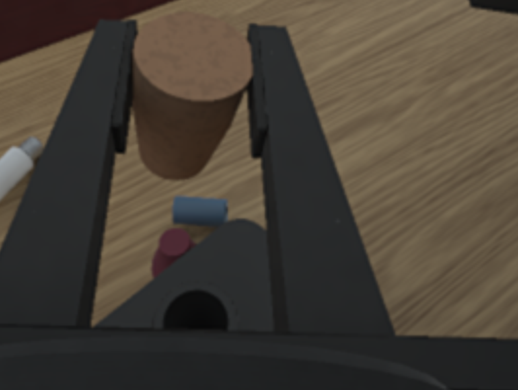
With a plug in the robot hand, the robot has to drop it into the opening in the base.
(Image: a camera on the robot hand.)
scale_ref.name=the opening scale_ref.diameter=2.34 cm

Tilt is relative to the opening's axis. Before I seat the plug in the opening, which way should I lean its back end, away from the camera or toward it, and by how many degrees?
Away from the camera, by 13 degrees.
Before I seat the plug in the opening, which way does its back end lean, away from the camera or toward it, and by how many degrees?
Toward the camera, by 13 degrees.
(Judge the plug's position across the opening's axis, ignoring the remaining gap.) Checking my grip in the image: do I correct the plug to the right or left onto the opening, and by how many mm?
Left, 2.0 mm
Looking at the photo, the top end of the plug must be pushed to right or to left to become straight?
left
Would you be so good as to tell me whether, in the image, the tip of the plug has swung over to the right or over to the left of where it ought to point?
It has swung 11° over to the left.
